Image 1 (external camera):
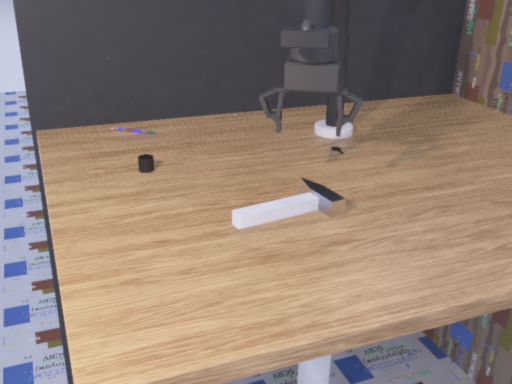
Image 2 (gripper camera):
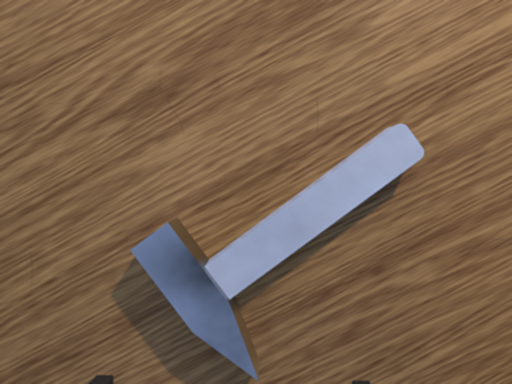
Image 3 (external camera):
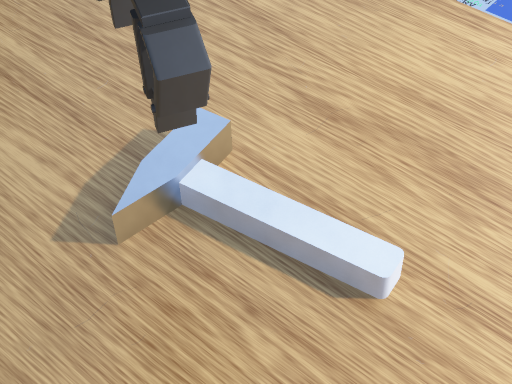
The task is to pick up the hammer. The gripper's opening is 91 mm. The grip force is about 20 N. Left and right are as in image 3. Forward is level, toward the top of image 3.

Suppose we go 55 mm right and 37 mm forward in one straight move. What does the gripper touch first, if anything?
Nothing
